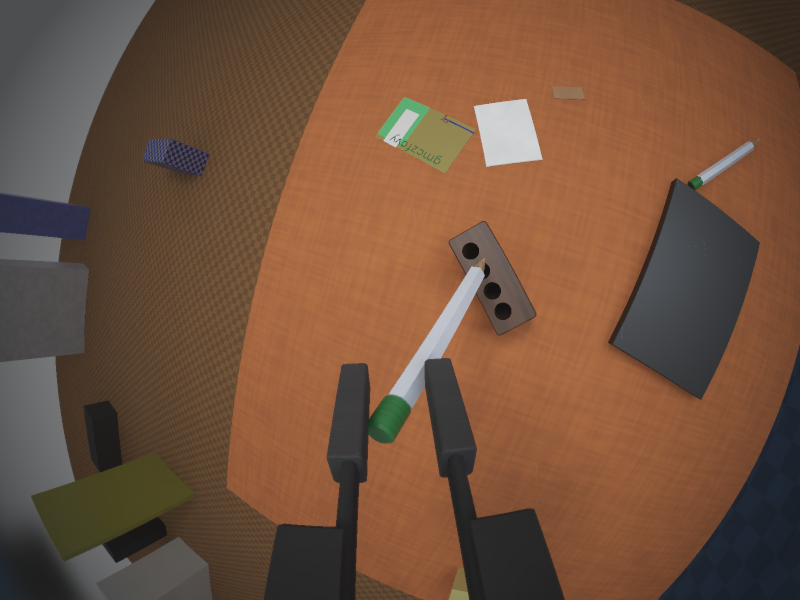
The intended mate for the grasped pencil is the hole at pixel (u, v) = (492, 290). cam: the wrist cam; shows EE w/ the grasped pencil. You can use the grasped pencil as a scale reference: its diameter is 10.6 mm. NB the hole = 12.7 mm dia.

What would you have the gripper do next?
Swing the grasped pencil's tail end 10 degrees right and 28 degrees toward the top of the picture, pivoting on its leading end. Move the grasped pencil 0.0039 m right and 0.0201 m toward the bottom of the picture. Then slide it straight in.

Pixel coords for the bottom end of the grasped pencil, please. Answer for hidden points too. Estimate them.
[484, 259]

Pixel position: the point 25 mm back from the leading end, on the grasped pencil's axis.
[475, 275]

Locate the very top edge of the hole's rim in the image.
[492, 282]

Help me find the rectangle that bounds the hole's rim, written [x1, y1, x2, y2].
[483, 282, 501, 299]

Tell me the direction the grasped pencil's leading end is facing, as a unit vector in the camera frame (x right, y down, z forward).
[0.43, -0.48, 0.76]

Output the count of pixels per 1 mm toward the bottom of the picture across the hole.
1.4

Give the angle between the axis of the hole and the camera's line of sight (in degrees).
2

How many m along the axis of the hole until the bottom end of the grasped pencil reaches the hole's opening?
Can't tell exactly from nearly end-on: roughly 0.0230 to 0.0480 m. A look from the side would help.

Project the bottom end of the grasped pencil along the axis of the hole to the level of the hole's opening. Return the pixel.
[486, 263]

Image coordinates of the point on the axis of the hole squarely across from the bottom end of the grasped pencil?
[490, 290]
